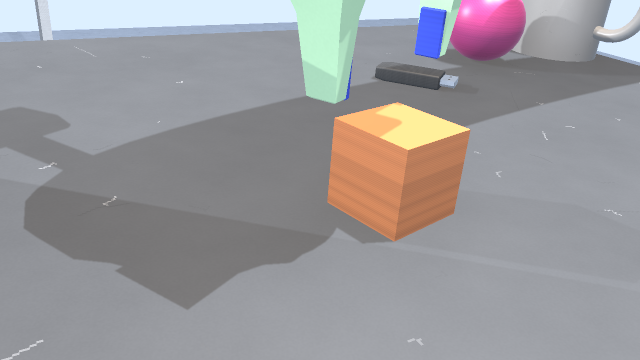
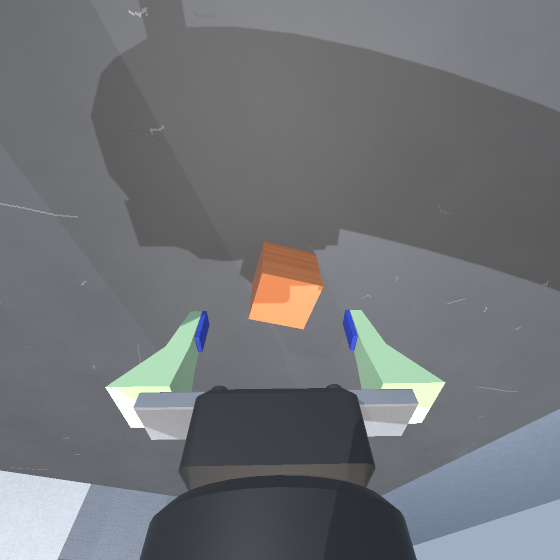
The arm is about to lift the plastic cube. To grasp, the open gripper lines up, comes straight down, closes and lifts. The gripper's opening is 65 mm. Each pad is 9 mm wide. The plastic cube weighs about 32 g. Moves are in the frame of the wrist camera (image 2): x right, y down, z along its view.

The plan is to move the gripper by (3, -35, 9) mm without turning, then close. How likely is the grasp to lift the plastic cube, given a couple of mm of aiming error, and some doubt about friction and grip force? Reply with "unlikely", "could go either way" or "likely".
unlikely

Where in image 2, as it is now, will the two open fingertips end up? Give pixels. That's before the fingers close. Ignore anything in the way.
(219, 247) and (345, 246)

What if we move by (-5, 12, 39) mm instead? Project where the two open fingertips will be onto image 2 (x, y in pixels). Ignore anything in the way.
(215, 328) and (320, 327)

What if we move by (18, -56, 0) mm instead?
(245, 200) and (380, 199)

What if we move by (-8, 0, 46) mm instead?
(213, 308) and (314, 307)
